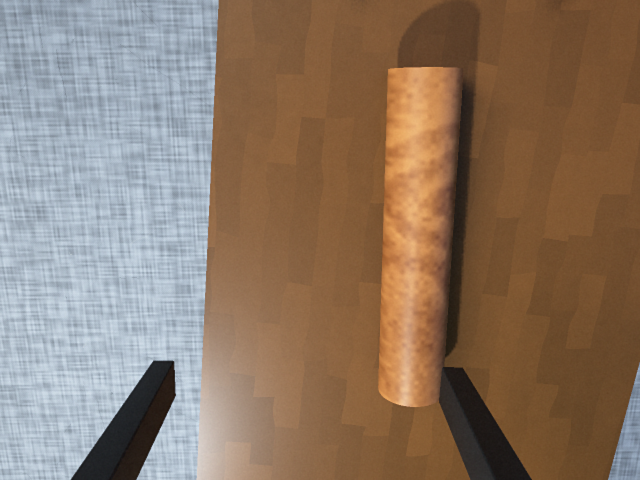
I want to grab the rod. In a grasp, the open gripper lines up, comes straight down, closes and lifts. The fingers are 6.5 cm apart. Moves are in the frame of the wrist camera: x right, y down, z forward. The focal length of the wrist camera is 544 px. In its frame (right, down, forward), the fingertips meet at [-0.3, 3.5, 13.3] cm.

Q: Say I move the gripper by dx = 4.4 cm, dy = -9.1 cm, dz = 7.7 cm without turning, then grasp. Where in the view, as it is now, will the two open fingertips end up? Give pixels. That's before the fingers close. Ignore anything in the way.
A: [342, 91] and [510, 96]

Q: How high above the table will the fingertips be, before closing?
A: 1.6 cm

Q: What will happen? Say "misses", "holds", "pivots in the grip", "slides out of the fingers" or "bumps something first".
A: holds

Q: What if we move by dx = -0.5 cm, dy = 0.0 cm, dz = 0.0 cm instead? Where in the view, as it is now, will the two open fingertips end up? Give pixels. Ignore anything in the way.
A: [155, 379] and [420, 385]

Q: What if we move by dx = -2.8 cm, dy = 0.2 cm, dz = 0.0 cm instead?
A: [58, 388] and [324, 394]

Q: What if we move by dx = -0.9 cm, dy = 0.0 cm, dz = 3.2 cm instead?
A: [173, 351] and [387, 356]

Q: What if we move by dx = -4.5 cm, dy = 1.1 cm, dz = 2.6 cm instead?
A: [44, 392] and [266, 397]

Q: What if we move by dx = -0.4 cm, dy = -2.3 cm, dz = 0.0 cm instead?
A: [160, 283] and [425, 289]

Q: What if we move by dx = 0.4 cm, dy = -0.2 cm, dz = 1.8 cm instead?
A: [207, 355] and [441, 361]

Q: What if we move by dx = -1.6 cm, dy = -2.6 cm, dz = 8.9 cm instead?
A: [193, 259] and [352, 263]

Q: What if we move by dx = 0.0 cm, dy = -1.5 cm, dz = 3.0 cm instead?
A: [201, 303] and [418, 308]
